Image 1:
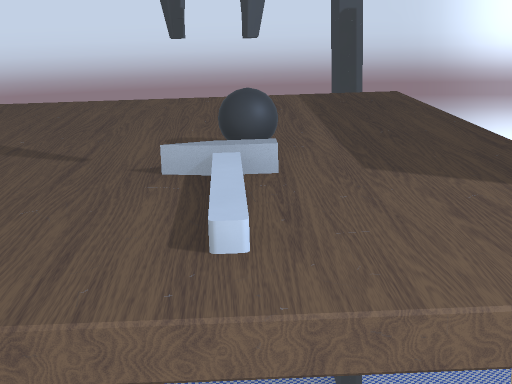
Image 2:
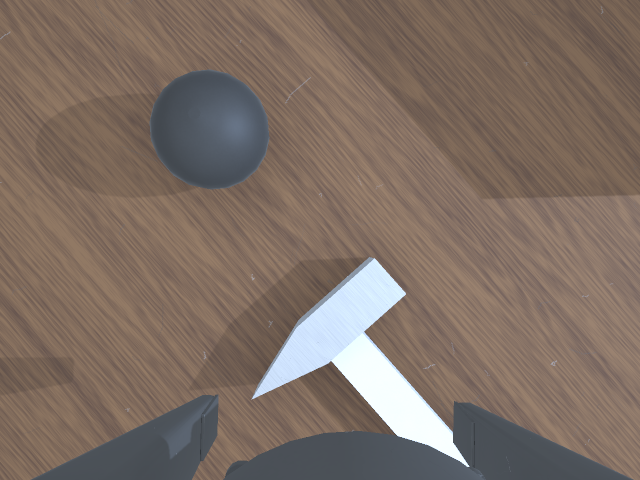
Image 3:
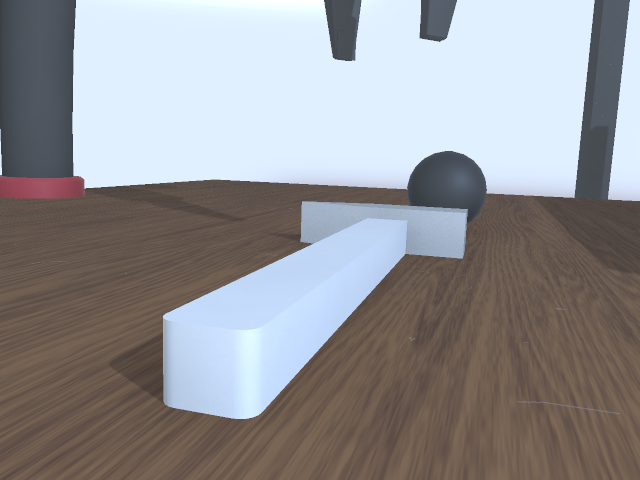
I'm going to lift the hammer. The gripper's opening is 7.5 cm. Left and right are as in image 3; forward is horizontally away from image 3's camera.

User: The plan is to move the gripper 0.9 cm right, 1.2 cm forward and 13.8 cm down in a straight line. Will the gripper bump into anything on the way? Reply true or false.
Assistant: true
